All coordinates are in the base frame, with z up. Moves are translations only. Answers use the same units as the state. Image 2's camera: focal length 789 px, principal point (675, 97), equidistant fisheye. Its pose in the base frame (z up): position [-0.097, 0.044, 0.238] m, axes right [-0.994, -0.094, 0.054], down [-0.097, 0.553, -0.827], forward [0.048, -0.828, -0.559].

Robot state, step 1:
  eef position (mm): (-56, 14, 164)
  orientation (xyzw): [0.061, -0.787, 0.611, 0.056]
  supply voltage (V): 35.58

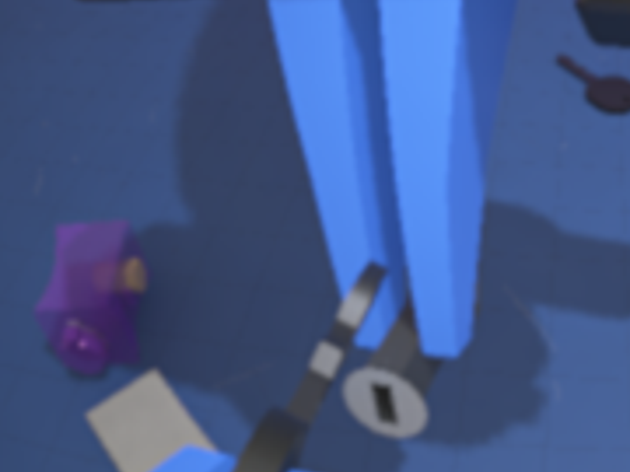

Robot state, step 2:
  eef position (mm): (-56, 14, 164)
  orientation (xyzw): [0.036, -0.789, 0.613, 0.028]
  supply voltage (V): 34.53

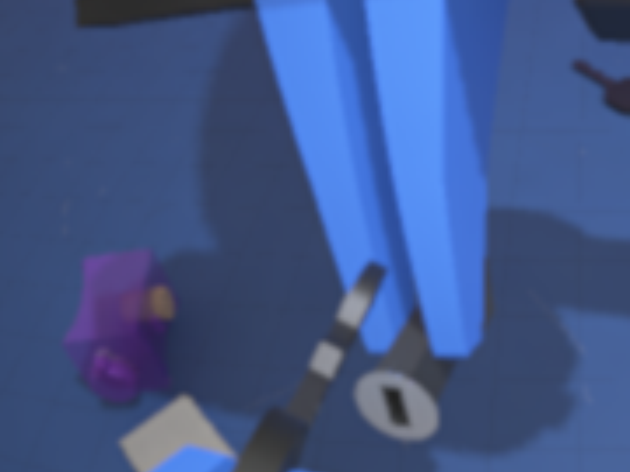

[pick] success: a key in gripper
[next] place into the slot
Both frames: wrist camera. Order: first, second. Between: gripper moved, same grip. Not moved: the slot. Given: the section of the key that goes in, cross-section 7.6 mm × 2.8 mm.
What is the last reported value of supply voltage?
34.53 V
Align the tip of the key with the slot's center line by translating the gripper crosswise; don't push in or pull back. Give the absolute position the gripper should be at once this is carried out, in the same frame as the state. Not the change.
(-55, 20, 139)
